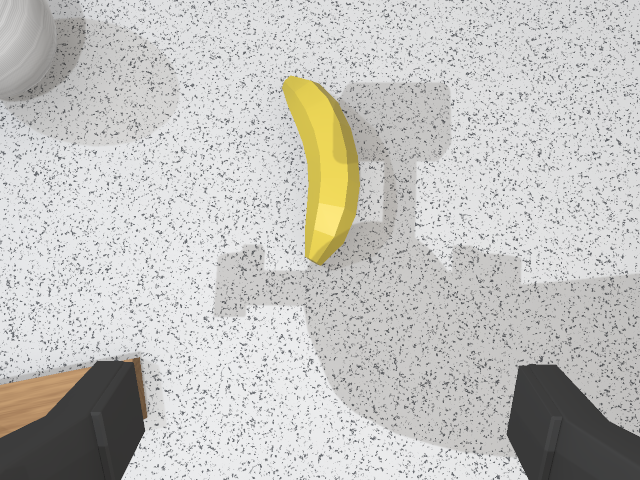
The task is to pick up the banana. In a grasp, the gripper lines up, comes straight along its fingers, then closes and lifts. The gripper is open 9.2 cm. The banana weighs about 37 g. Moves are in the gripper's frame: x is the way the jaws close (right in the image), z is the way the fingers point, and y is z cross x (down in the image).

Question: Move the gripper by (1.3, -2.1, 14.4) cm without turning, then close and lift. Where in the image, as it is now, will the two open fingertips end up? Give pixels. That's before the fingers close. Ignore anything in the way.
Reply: (263, 180) and (439, 181)

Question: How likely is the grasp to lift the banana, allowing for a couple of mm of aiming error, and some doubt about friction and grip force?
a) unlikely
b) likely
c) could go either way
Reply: c

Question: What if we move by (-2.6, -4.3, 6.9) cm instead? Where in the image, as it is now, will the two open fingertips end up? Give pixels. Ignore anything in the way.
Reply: (124, 169) and (383, 170)

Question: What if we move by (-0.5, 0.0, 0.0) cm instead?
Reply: (123, 395) and (492, 398)

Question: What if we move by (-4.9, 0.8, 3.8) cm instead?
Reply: (39, 339) and (315, 341)

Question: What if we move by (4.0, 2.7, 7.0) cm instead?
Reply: (311, 337) and (538, 339)

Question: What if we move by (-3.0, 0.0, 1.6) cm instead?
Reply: (54, 358) and (380, 360)

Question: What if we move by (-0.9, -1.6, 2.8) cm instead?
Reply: (138, 289) and (452, 290)

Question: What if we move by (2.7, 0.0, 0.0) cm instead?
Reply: (246, 397) and (620, 401)

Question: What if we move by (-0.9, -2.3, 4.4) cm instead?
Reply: (154, 245) and (442, 247)
